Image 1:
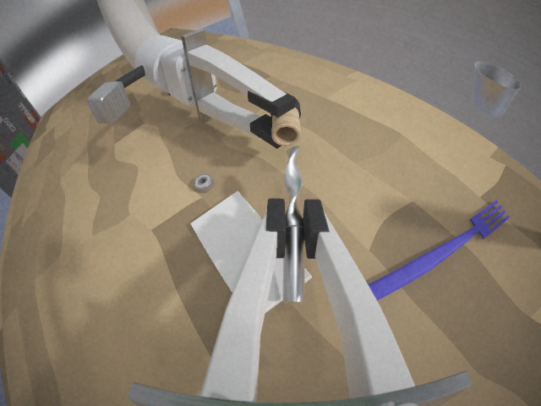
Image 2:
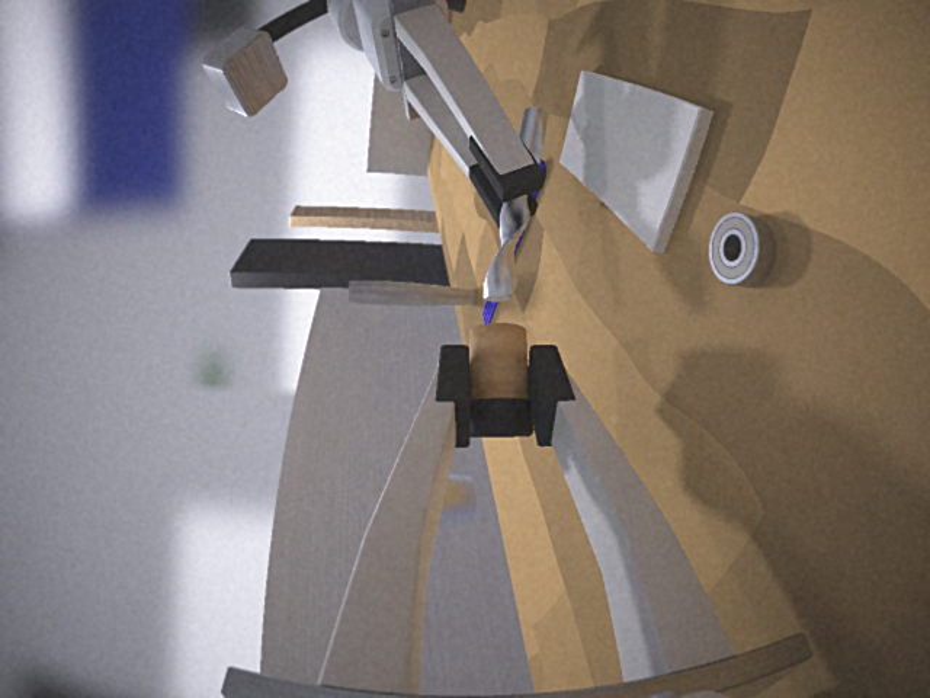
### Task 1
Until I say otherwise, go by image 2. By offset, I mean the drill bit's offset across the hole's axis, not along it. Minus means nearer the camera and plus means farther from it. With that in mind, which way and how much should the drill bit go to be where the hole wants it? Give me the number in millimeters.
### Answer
-4.3 mm

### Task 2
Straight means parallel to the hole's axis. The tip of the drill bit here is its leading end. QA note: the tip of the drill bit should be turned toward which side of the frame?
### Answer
Right

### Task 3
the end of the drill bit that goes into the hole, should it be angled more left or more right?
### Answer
right

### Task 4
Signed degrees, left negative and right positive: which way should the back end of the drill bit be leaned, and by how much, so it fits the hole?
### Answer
-12.8°
